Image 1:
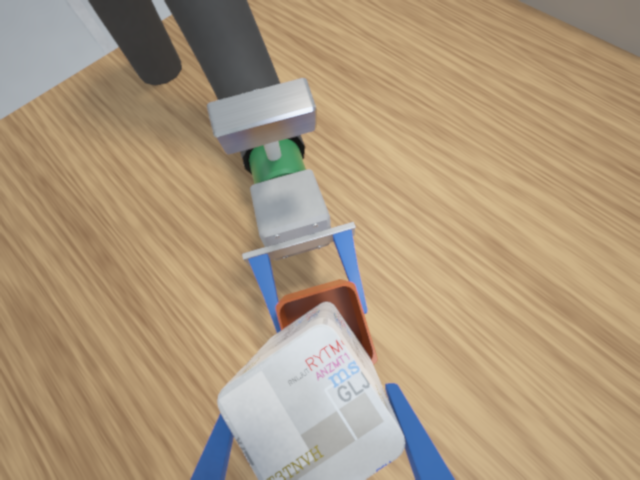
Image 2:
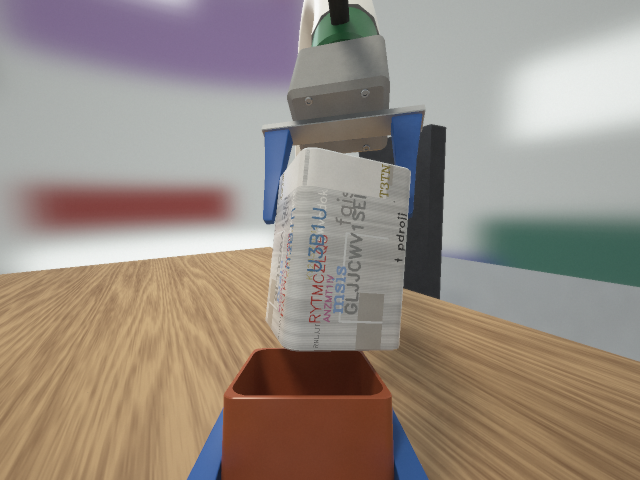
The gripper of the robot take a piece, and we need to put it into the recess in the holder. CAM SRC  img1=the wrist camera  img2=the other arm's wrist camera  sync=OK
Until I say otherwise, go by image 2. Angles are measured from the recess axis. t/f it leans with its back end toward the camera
true
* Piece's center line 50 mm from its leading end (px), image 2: (333, 232)
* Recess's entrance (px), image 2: (307, 366)
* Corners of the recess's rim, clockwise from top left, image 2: (257, 348), (358, 348), (388, 395), (226, 395)

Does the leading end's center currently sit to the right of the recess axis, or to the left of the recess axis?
Right

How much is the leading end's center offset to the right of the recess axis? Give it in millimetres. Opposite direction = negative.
8.3
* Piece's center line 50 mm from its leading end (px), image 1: (313, 387)
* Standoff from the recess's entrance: 13.2 mm
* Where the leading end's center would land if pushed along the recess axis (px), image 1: (318, 349)
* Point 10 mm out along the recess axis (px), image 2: (307, 344)

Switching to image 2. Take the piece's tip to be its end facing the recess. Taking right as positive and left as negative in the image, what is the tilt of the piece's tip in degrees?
-5°

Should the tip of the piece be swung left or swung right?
It should be swung right.

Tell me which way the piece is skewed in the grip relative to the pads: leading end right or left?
Left
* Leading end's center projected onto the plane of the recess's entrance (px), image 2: (325, 360)
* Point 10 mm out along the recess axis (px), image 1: (327, 336)
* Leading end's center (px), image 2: (325, 332)

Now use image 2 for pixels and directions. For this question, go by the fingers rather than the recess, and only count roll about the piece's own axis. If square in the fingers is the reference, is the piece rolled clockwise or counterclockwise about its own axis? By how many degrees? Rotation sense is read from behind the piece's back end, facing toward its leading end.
Counterclockwise, 31°

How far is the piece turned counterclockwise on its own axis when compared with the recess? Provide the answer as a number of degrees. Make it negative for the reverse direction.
18
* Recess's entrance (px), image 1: (326, 333)
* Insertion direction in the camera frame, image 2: [0.00, 0.99, -0.11]
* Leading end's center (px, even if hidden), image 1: (318, 355)

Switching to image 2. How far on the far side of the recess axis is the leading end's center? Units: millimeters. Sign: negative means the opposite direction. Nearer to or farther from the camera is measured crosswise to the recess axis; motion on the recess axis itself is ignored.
9.2

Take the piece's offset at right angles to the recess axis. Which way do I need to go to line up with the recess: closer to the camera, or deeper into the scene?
Closer to the camera.

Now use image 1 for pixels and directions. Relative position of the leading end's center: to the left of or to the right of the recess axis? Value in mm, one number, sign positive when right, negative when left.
-5.8

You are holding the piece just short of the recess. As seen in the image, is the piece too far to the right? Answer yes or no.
No
